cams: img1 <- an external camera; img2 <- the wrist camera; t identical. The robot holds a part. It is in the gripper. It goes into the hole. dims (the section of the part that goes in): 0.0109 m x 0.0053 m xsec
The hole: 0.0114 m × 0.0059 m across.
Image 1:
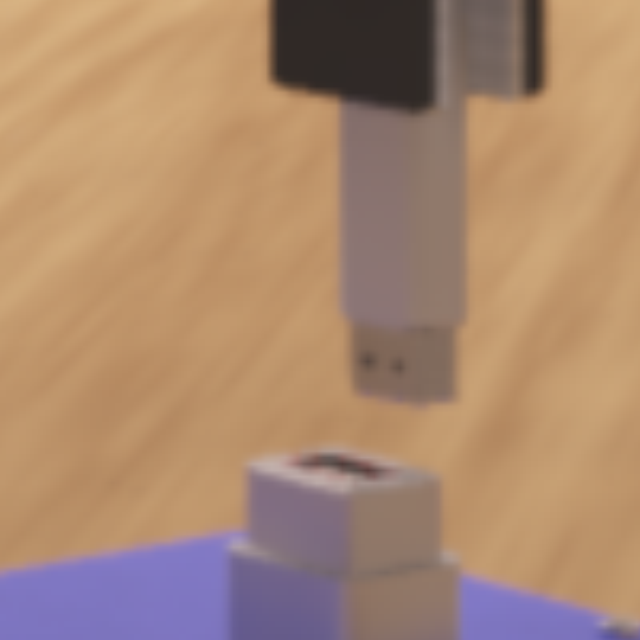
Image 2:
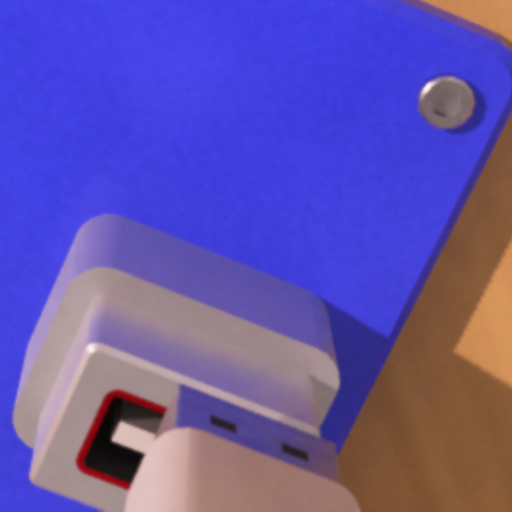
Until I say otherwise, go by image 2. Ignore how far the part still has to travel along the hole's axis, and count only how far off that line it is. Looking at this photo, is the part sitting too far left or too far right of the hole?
It's sitting too far right.
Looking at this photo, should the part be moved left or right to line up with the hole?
It should be moved left.
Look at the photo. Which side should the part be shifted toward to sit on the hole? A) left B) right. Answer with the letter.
A
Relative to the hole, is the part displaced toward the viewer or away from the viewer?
Toward the viewer
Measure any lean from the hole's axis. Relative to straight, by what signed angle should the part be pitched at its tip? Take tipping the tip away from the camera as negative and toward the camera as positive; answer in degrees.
+2°
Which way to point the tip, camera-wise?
Toward the camera.
